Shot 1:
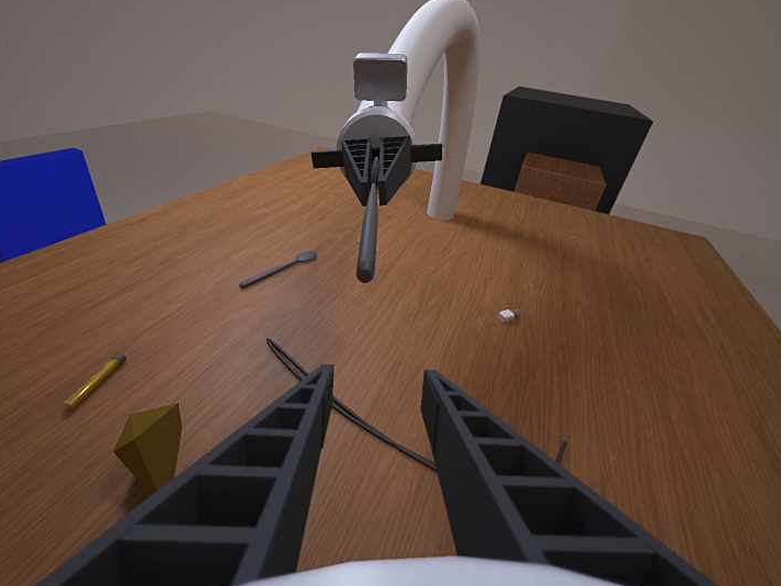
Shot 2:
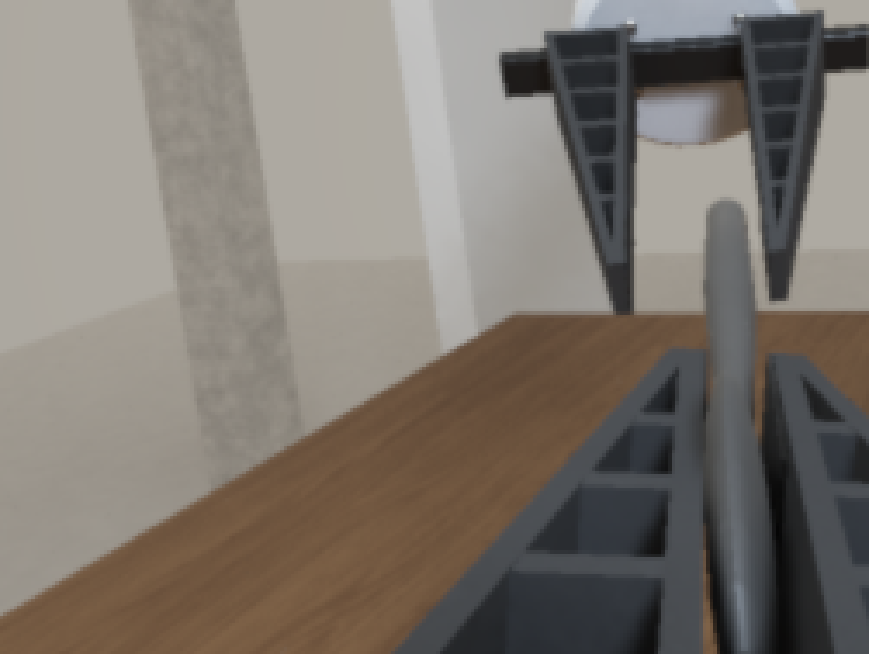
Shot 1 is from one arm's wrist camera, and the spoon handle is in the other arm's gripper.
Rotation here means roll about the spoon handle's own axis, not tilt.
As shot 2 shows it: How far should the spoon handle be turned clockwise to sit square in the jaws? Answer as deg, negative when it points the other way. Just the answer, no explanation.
+10
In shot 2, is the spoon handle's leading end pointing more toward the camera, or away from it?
away
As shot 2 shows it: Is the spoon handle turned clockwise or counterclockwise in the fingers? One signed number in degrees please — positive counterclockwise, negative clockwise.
+10
